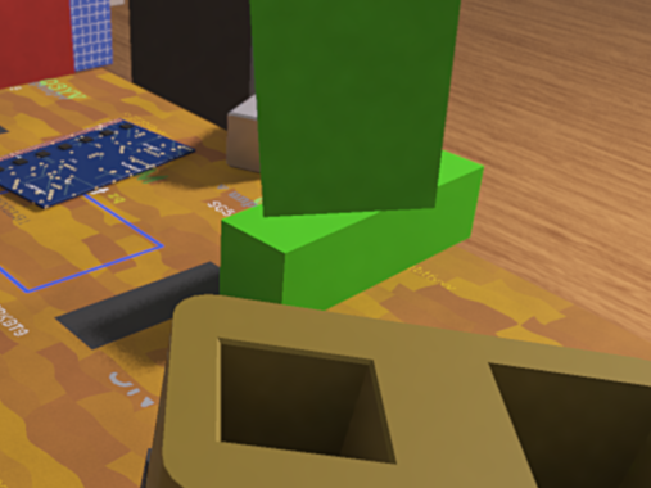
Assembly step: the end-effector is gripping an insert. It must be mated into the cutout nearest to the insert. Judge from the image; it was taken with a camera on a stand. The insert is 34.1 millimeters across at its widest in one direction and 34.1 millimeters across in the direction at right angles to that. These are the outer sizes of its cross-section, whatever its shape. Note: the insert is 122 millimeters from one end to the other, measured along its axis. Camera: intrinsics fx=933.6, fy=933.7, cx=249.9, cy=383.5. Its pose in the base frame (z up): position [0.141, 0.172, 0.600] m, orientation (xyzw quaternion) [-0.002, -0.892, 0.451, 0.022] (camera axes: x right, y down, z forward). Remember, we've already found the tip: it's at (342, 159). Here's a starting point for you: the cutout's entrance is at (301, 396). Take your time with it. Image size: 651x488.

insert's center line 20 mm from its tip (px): (344, 74)
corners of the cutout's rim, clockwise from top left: (221, 340), (369, 361), (391, 461), (220, 438)
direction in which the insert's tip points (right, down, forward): [0.06, 0.62, 0.78]
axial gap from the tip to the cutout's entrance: 47 mm
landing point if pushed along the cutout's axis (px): (294, 343)

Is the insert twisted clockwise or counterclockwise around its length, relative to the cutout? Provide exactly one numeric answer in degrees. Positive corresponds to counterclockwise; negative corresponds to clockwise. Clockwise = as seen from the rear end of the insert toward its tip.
+1

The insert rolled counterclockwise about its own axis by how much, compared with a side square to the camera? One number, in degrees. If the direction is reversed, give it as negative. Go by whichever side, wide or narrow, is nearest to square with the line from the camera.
+5

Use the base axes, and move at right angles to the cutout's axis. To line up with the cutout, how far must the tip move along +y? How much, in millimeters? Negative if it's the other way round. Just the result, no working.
+21

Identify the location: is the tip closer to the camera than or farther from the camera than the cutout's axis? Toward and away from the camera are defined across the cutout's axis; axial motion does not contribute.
farther

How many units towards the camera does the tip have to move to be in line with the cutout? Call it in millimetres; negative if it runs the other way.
+21

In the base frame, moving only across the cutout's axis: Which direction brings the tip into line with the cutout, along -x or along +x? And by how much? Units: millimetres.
0 mm

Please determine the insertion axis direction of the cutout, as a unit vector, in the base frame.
[0.15, 0.00, -0.99]

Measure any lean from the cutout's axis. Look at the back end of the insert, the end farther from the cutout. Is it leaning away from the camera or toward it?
Toward it

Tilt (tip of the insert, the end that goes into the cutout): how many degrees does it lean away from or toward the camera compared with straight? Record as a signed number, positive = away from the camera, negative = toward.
18°

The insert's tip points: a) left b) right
b

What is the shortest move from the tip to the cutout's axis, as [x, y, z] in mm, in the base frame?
[-0.3, 21.2, 0.0]
